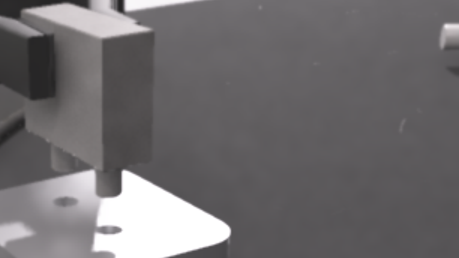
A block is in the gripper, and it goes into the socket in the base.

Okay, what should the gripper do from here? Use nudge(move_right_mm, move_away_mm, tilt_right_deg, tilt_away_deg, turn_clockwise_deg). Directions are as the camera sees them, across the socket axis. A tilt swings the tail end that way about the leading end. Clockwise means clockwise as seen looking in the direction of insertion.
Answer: nudge(0.1, -0.2, 0, 0, 0)

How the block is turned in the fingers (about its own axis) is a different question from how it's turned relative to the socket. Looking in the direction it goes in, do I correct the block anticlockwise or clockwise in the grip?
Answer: clockwise

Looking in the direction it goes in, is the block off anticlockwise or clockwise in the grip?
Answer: anticlockwise

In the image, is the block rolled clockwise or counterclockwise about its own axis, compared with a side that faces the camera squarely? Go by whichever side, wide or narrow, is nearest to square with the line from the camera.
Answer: counterclockwise
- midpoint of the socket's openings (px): x=86, y=215
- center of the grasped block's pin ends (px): x=85, y=180
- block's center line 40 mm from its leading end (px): x=83, y=41
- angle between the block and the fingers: 90°
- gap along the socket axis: 1.06 cm
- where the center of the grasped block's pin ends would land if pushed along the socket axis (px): x=86, y=215
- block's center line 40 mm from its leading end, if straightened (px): x=83, y=41
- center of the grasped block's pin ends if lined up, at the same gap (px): x=86, y=181
